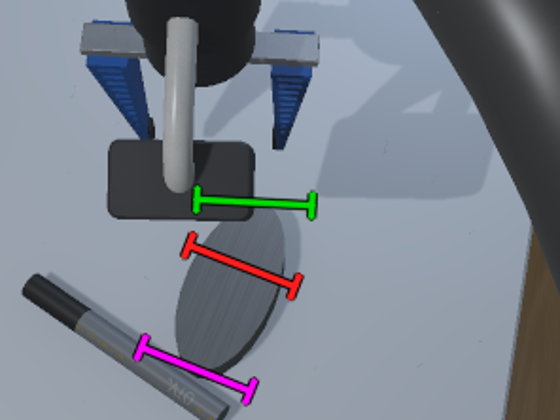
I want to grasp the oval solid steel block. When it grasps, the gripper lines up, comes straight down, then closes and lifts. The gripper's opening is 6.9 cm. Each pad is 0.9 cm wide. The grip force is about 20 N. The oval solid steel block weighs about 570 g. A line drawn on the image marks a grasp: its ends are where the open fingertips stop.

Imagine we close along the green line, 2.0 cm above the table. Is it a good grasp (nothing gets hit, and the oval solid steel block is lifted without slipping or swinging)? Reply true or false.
false
